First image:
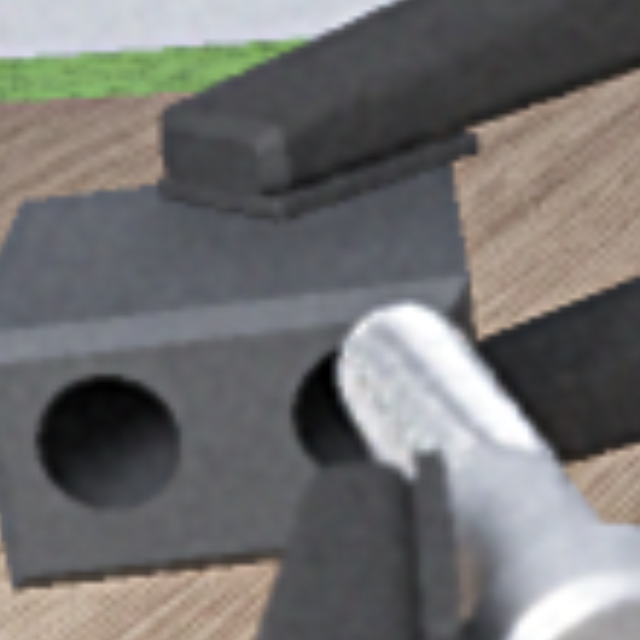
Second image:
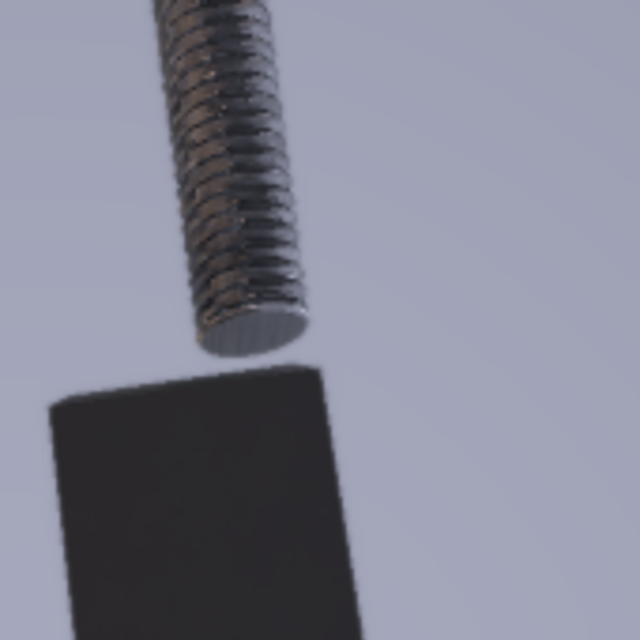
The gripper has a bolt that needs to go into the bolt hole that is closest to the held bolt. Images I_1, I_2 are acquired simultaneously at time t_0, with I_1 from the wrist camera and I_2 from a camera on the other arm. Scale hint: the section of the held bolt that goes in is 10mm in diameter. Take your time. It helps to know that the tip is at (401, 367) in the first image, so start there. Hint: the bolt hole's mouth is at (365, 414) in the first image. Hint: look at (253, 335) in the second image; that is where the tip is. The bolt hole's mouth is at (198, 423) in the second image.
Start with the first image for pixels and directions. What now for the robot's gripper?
Swing the bolt's back end 10° left, pivoting on its tip. Shift the bolt 3 mm left and 6 mm to the far side. Then guide it straight in.

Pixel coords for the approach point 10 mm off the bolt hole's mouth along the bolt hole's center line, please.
(366, 459)

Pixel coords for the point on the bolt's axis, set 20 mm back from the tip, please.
(461, 457)

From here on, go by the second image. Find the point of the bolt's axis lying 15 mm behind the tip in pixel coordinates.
(231, 164)

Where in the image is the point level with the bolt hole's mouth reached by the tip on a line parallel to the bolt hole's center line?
(262, 393)

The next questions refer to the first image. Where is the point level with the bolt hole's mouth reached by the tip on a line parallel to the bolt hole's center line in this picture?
(400, 343)

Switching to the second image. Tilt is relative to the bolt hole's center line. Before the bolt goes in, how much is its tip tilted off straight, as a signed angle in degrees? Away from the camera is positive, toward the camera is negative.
+10°

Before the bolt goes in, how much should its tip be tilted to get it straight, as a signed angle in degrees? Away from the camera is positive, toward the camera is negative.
-10°
